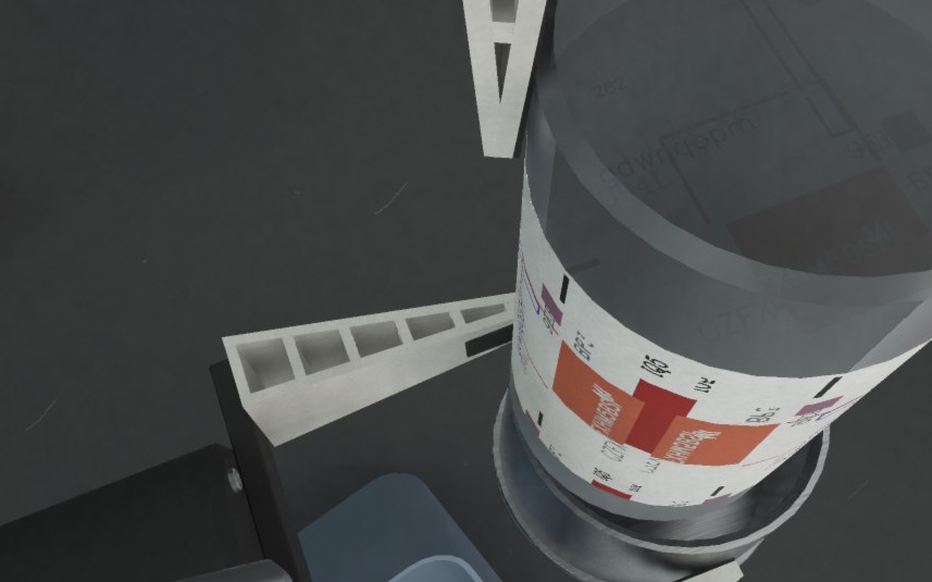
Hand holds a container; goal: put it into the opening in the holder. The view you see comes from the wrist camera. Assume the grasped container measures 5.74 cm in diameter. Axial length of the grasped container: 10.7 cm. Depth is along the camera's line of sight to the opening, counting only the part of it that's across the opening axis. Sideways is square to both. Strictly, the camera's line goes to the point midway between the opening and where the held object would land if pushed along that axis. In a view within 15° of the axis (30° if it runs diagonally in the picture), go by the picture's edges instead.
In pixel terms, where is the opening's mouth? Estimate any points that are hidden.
[668, 395]
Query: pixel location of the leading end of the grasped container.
[647, 384]
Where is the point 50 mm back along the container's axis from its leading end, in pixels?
[699, 281]
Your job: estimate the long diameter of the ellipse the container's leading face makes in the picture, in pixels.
263 px
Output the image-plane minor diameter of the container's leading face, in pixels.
237 px
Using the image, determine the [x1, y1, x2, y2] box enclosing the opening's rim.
[525, 272, 813, 537]
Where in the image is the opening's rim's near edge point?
[602, 513]
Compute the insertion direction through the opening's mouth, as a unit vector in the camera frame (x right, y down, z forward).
[0.00, 0.47, 0.89]
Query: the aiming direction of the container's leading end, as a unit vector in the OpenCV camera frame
[0.06, 0.39, 0.92]
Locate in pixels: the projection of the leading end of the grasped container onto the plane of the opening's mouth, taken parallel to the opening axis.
[644, 390]
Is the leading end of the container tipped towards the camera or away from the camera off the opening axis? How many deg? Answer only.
Away, 6 deg
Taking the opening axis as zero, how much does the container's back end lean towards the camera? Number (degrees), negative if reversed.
6
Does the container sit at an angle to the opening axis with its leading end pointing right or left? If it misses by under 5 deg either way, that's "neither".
neither
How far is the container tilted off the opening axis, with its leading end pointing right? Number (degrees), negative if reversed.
0
